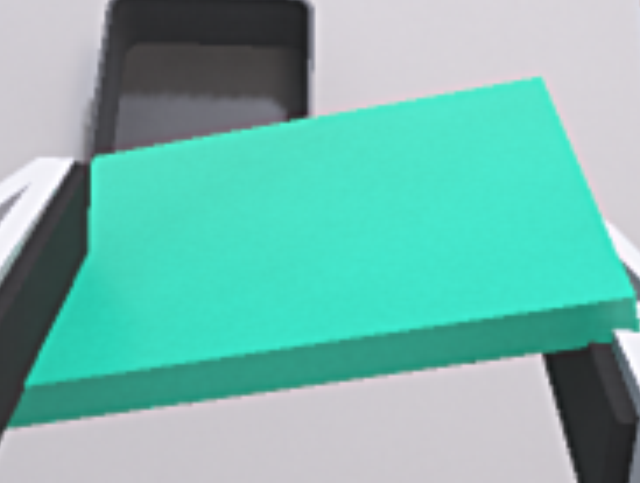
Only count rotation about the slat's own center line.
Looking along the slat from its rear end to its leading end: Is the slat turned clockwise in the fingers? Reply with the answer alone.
No
